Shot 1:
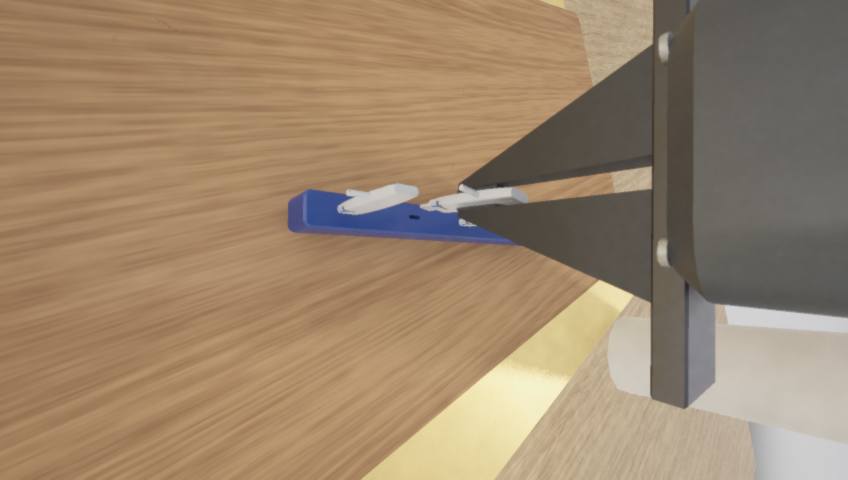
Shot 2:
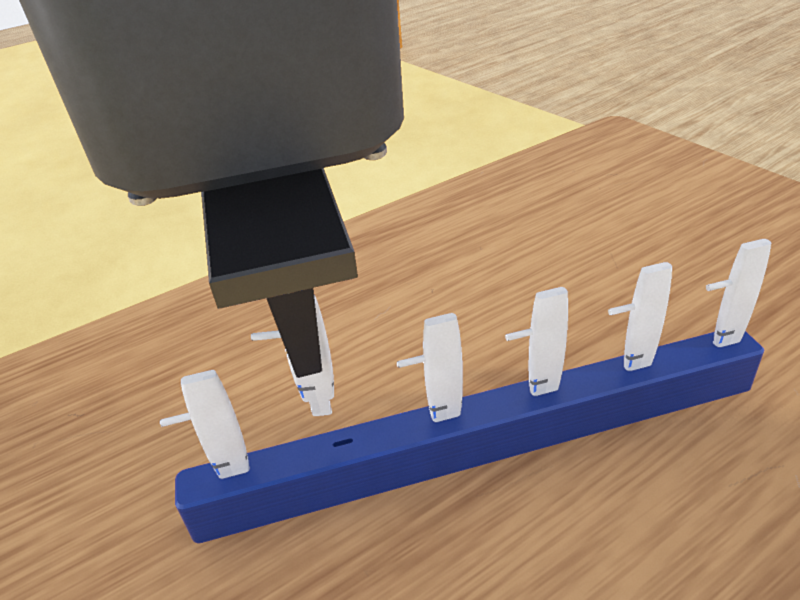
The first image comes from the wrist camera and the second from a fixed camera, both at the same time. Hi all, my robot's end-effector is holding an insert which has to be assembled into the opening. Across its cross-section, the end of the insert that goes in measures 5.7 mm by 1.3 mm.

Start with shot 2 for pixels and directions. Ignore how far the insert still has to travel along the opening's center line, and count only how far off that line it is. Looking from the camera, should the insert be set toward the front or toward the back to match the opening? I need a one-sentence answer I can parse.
It should be set toward the front.

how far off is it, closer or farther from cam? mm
farther, 1.8 mm

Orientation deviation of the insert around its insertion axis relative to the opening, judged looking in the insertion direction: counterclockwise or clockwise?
clockwise

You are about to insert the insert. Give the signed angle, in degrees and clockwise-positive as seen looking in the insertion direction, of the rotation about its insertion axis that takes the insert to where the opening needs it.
-10°

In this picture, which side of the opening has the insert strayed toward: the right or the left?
It has strayed toward the left.

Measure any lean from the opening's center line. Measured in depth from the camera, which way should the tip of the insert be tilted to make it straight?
Toward the camera

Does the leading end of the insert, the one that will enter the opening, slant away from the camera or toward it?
away

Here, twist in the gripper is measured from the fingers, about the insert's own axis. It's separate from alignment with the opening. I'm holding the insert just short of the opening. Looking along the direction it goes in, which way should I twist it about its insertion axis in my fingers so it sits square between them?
Counterclockwise
